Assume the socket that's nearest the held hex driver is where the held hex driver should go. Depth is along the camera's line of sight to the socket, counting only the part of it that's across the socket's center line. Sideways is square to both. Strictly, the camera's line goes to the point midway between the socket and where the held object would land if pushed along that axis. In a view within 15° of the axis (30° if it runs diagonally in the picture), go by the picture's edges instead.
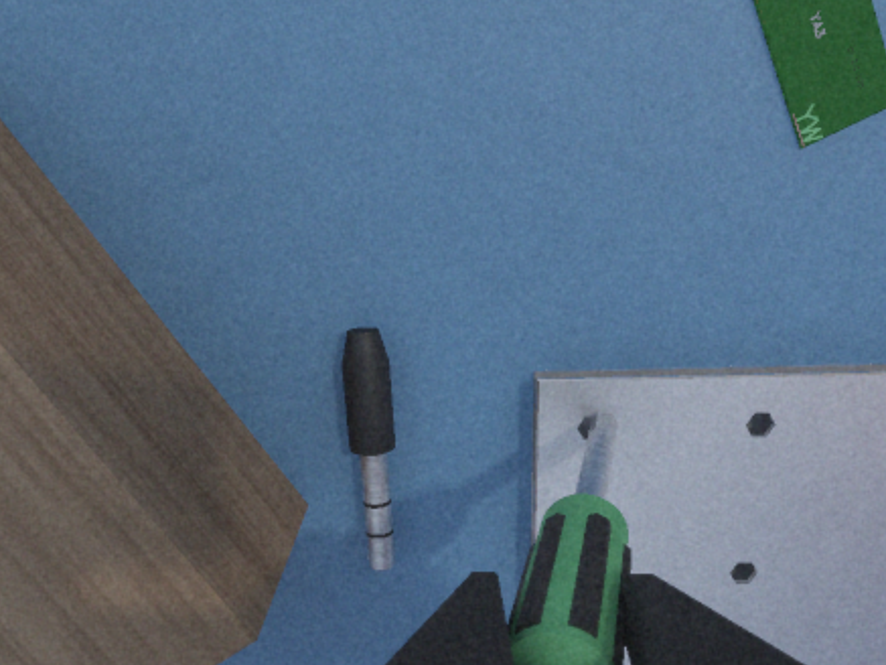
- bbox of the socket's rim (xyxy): [577, 416, 605, 440]
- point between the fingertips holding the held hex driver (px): (558, 596)

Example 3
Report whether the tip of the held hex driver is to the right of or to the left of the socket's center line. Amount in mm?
right, 3.0 mm

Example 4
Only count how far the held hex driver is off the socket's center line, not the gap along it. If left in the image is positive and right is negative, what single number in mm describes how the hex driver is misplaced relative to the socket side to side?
-3.0 mm
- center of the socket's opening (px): (591, 428)

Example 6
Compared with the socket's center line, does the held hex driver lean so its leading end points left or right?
right

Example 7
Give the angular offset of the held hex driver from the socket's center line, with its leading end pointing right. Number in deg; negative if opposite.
14
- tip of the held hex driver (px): (604, 422)
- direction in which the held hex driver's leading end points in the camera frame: [0.27, -0.40, 0.87]
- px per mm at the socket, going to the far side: 4.3
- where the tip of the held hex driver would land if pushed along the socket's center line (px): (604, 421)
